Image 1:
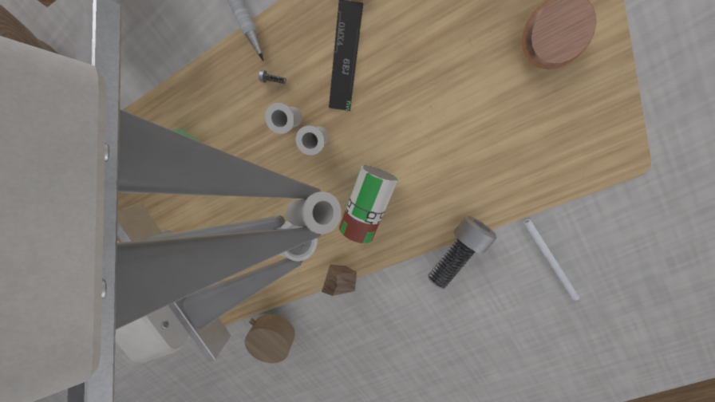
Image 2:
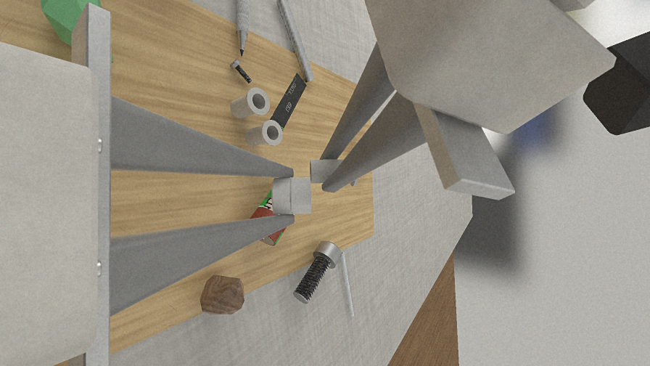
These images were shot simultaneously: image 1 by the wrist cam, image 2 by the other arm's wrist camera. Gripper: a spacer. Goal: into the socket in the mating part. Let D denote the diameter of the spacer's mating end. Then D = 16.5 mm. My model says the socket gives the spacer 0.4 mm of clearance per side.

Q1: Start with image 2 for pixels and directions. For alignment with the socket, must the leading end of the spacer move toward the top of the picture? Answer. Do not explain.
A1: no
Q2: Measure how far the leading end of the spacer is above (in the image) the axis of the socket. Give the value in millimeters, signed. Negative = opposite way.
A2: 16.1
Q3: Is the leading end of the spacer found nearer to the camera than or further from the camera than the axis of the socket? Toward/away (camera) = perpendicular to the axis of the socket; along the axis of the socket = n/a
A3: further
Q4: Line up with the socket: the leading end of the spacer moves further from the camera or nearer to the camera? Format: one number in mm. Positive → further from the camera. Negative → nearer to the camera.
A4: -8.1
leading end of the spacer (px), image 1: (298, 213)
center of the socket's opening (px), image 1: (299, 241)
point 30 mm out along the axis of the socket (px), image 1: (322, 247)
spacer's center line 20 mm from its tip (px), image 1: (313, 212)
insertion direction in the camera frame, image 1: [-0.58, 0.02, 0.82]
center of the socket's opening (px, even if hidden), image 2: (310, 195)
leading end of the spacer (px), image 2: (310, 171)
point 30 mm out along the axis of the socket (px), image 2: (354, 194)
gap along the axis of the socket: 0.9 mm
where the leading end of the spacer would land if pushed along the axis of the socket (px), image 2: (309, 171)
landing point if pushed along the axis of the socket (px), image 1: (298, 213)
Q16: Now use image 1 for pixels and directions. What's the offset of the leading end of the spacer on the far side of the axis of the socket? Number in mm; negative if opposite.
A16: -4.3
